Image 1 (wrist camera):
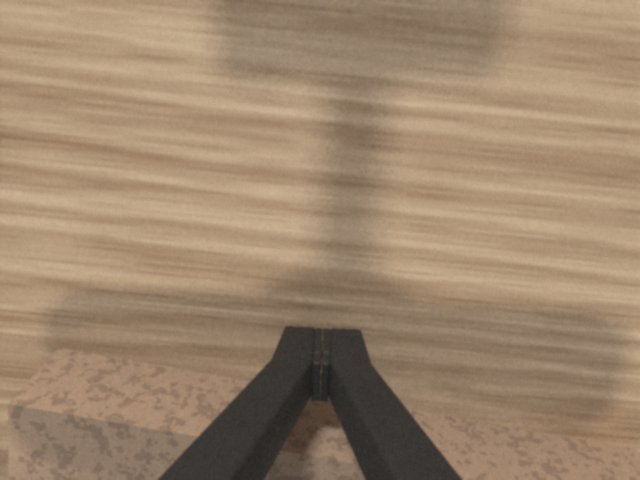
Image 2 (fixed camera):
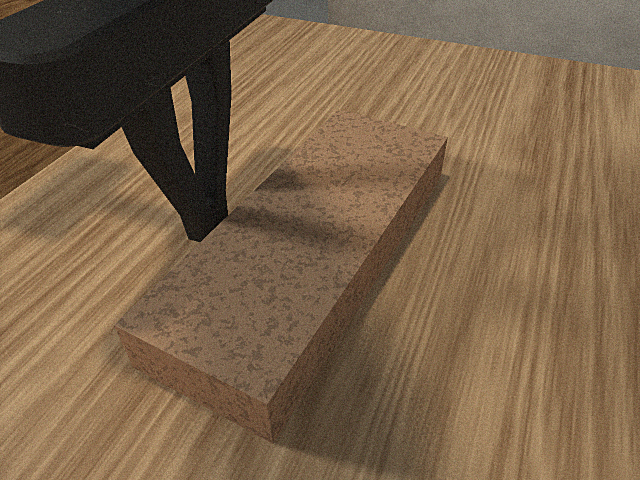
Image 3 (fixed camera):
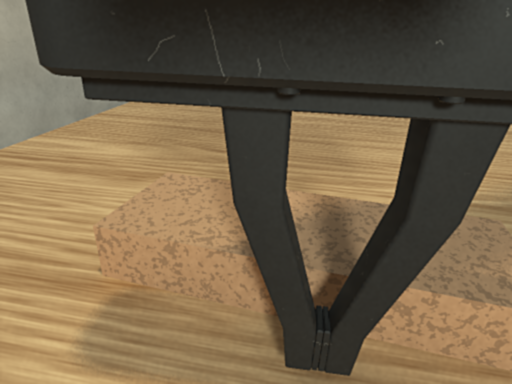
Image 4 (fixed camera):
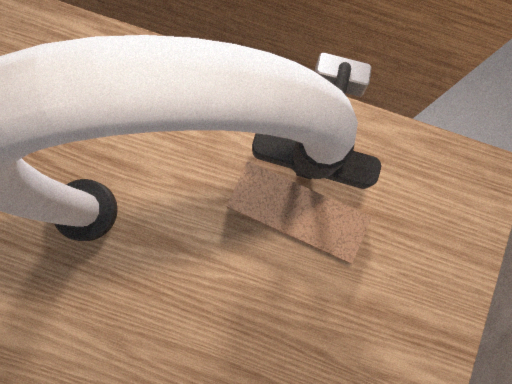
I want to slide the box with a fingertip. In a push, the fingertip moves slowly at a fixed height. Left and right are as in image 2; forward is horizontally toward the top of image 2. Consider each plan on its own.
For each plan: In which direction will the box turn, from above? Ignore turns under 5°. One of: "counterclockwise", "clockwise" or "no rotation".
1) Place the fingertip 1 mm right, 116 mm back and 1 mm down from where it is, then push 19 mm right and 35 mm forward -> no rotation
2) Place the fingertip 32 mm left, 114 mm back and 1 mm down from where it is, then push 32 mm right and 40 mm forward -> no rotation
